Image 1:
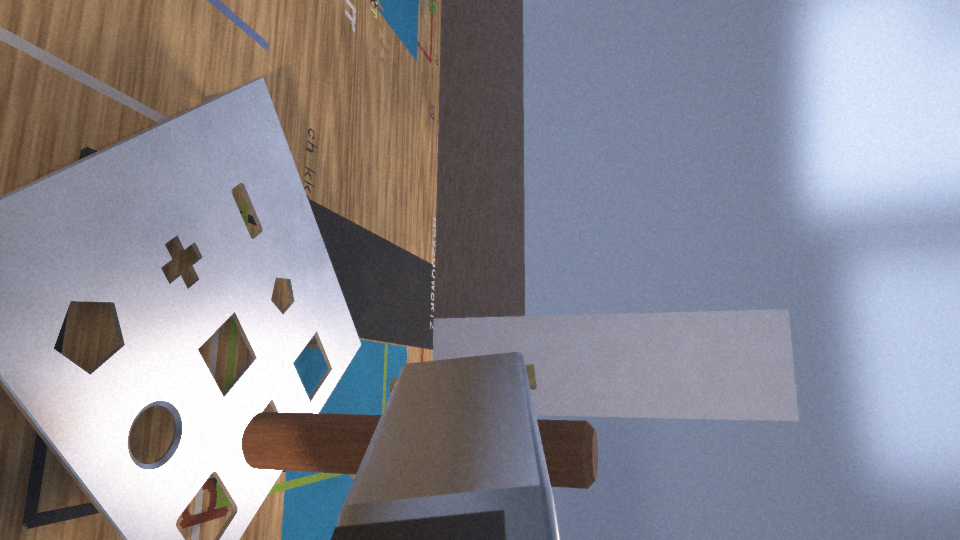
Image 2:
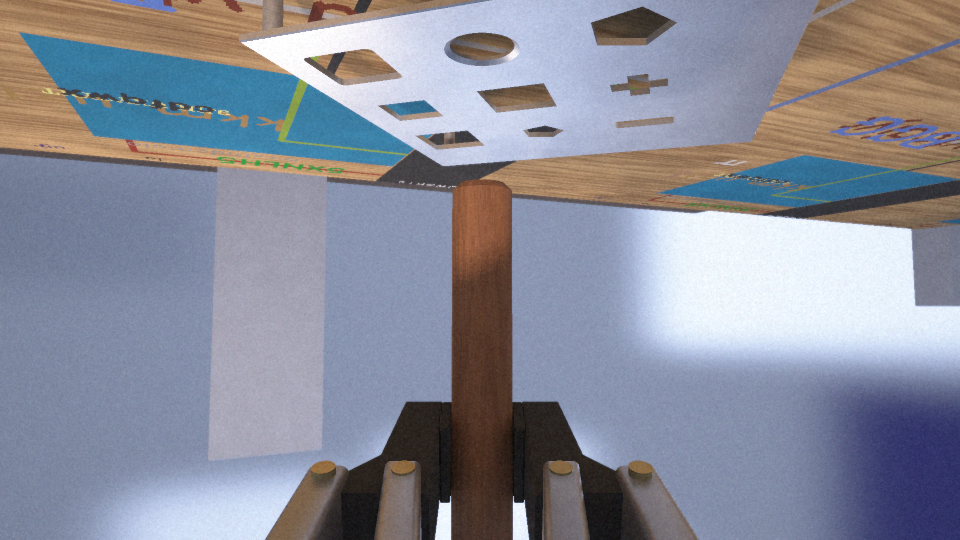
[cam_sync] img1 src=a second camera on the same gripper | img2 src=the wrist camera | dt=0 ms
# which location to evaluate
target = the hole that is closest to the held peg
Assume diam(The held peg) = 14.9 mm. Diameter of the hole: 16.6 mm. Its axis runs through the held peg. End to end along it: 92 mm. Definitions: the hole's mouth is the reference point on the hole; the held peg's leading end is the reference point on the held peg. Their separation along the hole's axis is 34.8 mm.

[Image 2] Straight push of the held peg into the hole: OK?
Yes. It's lined up and straight, so guide it straight in.
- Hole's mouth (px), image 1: (156, 434)
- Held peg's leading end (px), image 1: (255, 439)
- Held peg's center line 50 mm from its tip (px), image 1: (424, 447)
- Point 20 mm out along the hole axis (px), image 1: (212, 436)
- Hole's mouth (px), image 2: (482, 50)
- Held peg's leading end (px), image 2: (482, 184)
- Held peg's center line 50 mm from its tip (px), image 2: (482, 386)
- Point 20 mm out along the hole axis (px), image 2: (482, 127)
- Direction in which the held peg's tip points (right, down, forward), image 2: [0.00, -1.00, 0.07]
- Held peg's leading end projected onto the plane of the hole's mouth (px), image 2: (482, 49)
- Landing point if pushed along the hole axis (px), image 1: (155, 435)
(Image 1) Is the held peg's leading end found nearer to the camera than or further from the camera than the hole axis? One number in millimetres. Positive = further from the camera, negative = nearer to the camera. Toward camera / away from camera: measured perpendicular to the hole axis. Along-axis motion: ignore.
-0.5
